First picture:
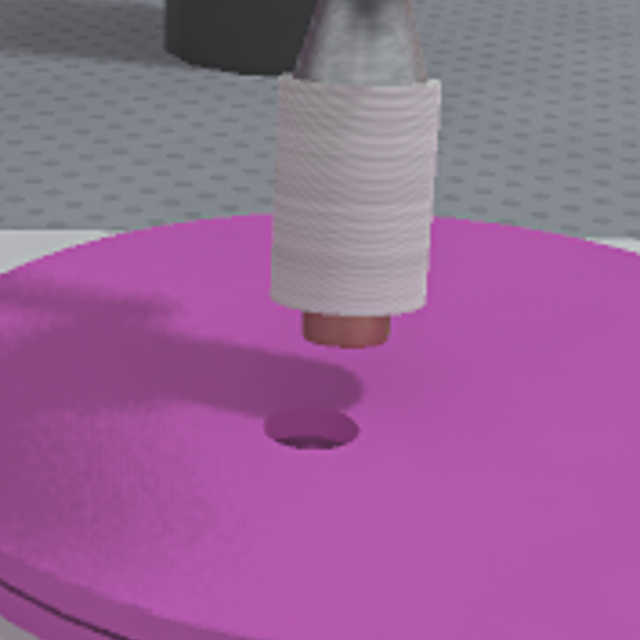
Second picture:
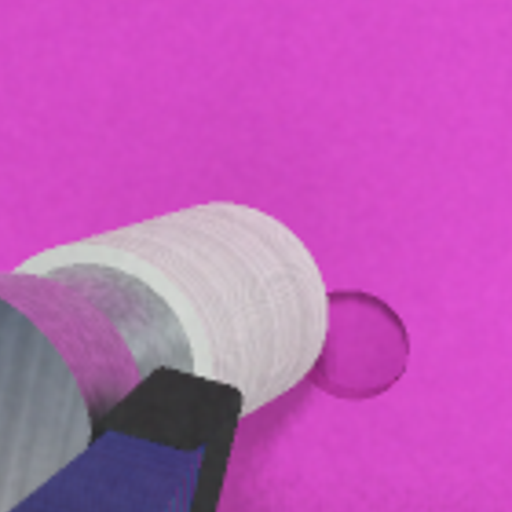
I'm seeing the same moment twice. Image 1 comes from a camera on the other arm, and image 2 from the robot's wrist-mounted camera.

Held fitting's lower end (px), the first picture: (344, 337)
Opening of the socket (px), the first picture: (310, 427)
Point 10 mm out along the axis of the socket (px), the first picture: (314, 364)
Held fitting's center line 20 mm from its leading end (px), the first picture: (352, 202)
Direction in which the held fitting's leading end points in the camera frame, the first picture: [-0.03, 0.93, 0.36]
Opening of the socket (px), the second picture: (351, 345)
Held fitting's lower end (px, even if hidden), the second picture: (250, 295)
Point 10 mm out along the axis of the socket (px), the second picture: (336, 368)
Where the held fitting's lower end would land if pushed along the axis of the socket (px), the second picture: (268, 277)
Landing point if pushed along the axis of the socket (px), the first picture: (341, 394)

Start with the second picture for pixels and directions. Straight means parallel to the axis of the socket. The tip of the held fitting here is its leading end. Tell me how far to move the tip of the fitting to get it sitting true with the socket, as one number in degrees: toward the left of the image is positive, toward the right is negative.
8.9°

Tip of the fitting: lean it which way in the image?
Left

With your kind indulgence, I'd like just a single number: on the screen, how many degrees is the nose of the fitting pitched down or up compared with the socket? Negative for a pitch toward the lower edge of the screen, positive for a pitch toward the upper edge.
-3.6°

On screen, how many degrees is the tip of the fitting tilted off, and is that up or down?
3.6°, down

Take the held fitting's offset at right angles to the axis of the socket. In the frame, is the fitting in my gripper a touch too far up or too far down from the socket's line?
up

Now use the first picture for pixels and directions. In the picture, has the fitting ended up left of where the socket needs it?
No

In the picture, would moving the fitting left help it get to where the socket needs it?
Yes
